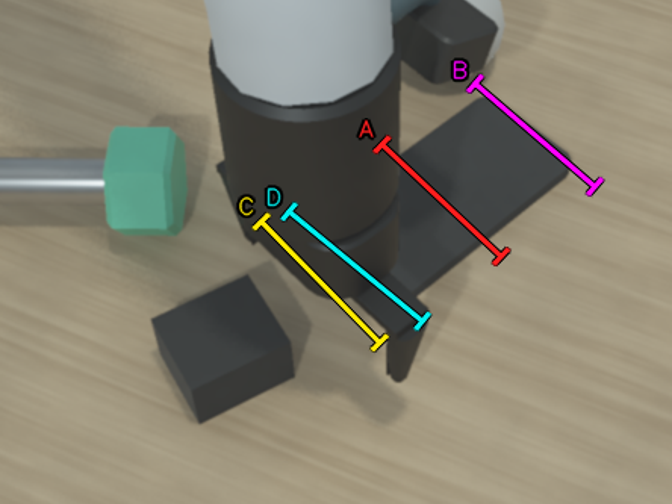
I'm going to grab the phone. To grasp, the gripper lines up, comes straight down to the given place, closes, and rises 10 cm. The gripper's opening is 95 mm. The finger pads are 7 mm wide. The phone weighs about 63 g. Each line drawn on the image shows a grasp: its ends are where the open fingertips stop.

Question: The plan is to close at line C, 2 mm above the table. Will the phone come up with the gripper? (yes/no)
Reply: no
